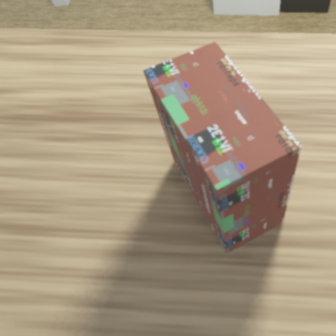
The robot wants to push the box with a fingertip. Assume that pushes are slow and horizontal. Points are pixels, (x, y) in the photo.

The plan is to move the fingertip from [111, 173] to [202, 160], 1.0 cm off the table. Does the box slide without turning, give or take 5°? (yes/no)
no
